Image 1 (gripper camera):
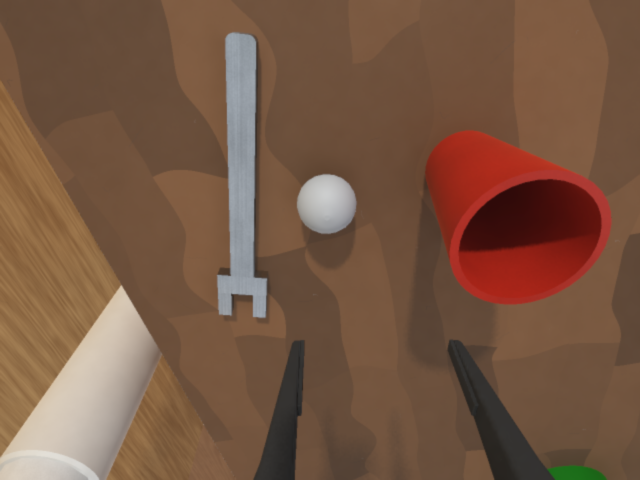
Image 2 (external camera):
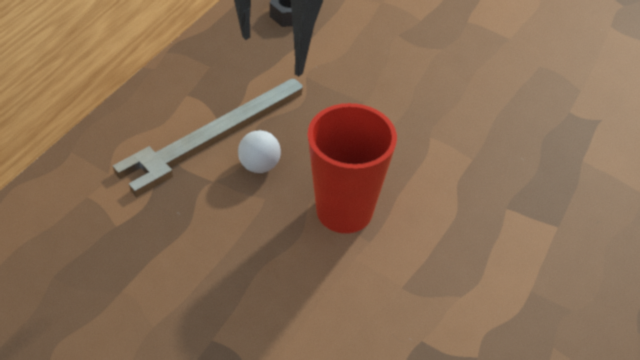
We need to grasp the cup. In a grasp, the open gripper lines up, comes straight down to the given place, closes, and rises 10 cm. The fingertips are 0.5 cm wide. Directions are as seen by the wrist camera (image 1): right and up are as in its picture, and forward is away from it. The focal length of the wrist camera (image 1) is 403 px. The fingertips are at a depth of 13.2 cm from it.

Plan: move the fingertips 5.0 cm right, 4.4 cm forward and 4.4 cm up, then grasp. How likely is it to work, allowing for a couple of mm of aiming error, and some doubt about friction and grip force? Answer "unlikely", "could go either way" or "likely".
likely

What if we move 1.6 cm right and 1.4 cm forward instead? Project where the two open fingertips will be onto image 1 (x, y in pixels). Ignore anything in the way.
[350, 334] and [480, 334]

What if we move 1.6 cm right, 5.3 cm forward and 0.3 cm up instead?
[344, 307] and [446, 307]

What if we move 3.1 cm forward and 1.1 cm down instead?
[307, 352] and [424, 352]

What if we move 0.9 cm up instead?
[304, 317] and [448, 317]
